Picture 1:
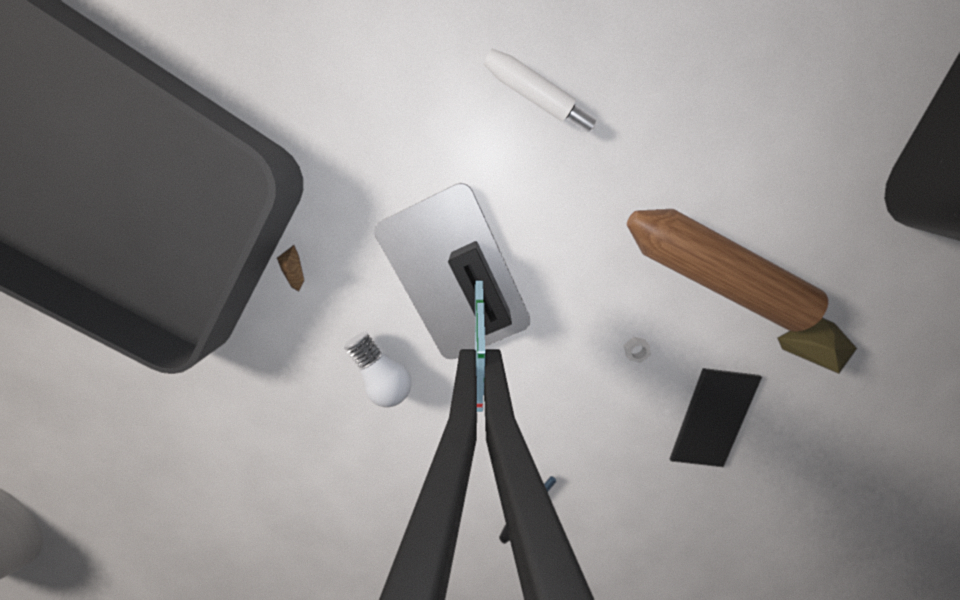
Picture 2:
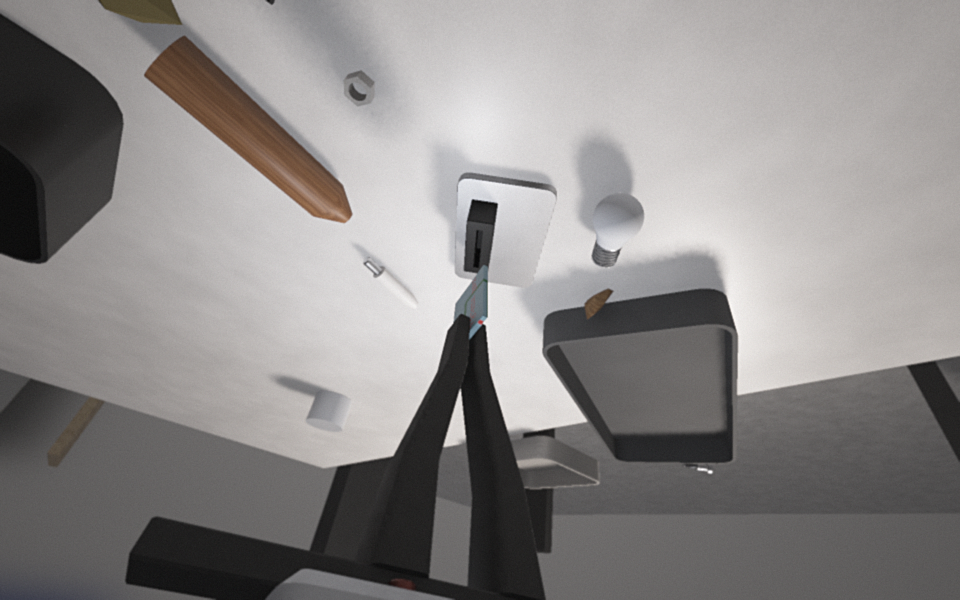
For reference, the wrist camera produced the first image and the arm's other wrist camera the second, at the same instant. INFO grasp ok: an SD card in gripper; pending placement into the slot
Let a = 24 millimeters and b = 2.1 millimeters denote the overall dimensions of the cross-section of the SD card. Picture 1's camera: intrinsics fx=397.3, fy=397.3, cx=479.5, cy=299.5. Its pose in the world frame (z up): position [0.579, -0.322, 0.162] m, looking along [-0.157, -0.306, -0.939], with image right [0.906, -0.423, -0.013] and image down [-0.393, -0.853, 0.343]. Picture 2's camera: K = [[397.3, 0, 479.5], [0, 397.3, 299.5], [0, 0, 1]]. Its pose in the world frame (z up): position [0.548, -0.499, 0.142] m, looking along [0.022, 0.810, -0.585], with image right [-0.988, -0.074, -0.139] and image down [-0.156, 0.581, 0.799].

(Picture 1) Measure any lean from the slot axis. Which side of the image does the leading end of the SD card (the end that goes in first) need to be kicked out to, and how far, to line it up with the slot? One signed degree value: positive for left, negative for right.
-2°
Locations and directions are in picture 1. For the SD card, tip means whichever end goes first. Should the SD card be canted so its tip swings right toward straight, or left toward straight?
Right
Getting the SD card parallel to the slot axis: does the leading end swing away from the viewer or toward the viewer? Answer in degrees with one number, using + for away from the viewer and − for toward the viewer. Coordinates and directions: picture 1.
17
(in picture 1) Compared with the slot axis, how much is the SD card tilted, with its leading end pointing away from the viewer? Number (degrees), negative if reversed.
-17
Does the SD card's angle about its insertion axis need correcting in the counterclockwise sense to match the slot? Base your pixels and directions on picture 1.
Yes.
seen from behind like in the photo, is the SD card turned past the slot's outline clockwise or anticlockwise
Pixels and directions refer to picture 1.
clockwise
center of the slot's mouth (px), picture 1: [480, 293]
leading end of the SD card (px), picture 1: [478, 310]
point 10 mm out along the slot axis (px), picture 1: [480, 302]
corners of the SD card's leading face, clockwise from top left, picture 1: [475, 280], [482, 280], [481, 337], [475, 337]
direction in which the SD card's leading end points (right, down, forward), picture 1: [-0.02, -0.60, 0.80]
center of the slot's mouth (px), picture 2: [477, 250]
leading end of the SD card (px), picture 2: [471, 285]
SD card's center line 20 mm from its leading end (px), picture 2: [469, 316]
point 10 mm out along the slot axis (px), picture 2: [474, 266]
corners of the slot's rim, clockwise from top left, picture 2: [476, 229], [483, 230], [479, 268], [472, 267]
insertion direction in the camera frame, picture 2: [0.14, -0.80, 0.59]
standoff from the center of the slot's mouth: 19.9 mm
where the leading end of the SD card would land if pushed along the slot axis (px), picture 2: [477, 251]
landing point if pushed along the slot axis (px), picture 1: [479, 291]
